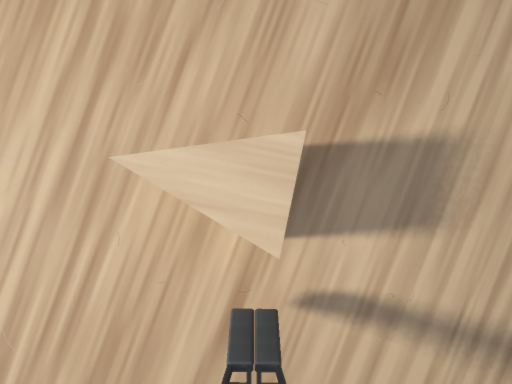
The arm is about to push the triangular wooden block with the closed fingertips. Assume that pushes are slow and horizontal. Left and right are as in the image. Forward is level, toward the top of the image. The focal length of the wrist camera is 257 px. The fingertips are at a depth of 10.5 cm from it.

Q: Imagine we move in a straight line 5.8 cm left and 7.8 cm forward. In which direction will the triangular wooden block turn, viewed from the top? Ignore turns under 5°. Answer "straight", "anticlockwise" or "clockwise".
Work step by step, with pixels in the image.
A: The push goes from [254, 313] to [110, 120].
In the image, it goes mostly up.
The center of mass is at [235, 183].
The push's line passes left of the center of mass.
Pushing up, left of the center of mass, turns it clockwise.
Answer: clockwise
